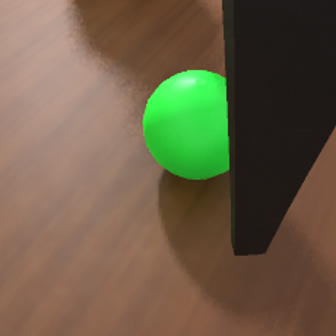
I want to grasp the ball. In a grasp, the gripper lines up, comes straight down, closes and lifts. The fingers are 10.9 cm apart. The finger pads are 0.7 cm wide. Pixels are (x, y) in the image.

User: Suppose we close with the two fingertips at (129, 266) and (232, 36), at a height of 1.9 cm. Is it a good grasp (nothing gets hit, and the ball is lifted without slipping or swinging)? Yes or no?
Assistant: Yes
